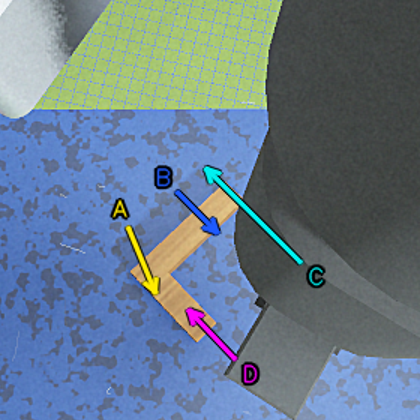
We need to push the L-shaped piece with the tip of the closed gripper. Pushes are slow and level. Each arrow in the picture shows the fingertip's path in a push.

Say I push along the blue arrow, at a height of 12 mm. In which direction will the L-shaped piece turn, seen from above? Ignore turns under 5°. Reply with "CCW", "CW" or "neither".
CW
